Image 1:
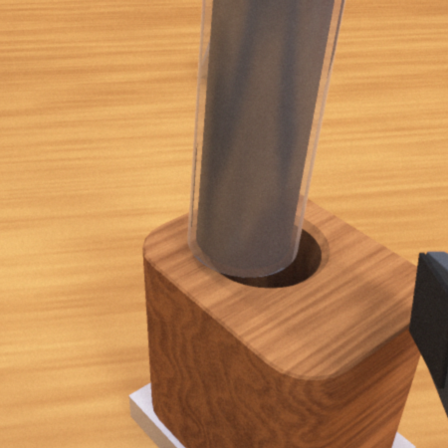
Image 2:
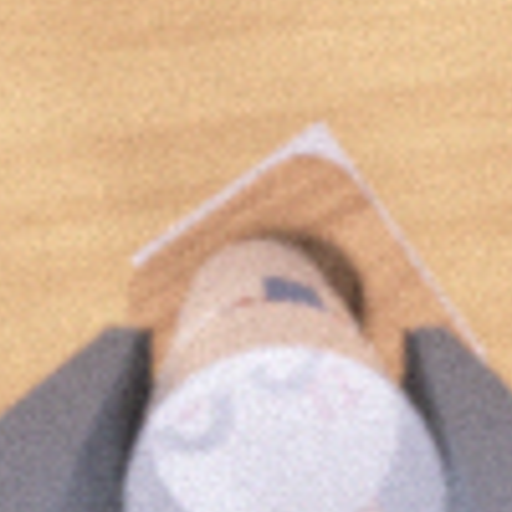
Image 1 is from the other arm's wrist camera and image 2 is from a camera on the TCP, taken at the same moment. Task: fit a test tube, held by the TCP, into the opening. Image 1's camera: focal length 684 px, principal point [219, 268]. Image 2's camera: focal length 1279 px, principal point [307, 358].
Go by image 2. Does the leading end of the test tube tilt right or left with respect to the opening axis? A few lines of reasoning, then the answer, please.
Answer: Leading end at [258, 313]
50 mm back along its center line: [265, 361]
If it were straight, that would be at [244, 363]
The difference has a component of 21.1 px right
At about 7.68 px/mm, that's 21.1 / 7.68 = 2.7 mm
Its rear end leans asin(2.7 / 50) = 3° that way, so its leading end points left
Final answer: Left
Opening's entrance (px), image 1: [265, 245]
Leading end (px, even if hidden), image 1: [242, 245]
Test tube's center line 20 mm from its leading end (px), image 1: [252, 168]
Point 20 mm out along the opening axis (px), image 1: [271, 169]
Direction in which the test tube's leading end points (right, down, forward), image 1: [-0.08, 0.77, 0.63]
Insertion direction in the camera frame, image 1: [-0.02, 0.77, 0.64]
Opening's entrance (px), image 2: [290, 309]
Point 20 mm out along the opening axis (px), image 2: [288, 325]
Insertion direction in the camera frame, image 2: [0.00, -0.16, 0.99]
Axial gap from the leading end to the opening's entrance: 0.8 mm
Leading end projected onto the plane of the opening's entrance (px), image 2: [259, 312]
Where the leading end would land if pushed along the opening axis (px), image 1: [242, 247]
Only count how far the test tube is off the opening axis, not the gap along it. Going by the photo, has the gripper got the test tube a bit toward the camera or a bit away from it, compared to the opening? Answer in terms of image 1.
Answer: A bit toward the camera, 1.4 mm.
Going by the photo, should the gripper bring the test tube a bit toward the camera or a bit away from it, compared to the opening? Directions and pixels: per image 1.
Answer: A bit away from the camera, 1.4 mm.
